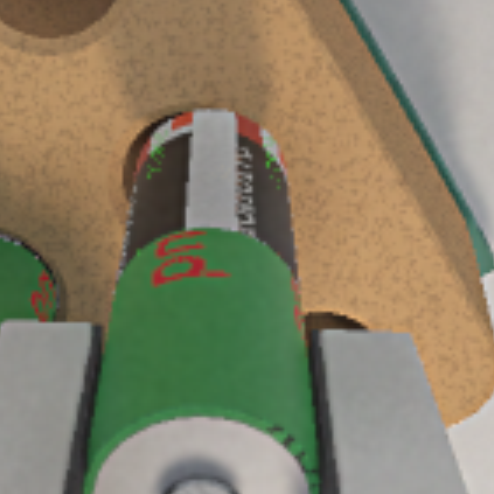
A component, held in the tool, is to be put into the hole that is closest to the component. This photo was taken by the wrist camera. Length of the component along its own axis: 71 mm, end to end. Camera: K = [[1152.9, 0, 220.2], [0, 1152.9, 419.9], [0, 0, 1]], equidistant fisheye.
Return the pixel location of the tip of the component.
(211, 179)
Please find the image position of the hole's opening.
(192, 184)
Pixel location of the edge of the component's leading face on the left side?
(136, 165)
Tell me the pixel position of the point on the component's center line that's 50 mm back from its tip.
(205, 378)
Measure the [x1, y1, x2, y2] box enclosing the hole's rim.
[120, 117, 265, 249]
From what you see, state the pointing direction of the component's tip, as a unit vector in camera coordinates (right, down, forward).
[0.01, -0.58, 0.81]
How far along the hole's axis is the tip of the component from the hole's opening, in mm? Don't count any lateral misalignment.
7.6 mm
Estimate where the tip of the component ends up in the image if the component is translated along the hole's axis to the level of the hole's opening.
(215, 158)
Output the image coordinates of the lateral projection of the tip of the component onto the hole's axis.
(187, 206)
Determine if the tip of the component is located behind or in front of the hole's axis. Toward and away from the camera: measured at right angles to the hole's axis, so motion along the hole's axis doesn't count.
In front
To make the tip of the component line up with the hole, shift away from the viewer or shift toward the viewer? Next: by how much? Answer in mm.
Away, 4.9 mm
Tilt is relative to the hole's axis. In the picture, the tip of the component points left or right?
left
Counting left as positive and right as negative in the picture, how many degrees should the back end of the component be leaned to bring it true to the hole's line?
4°
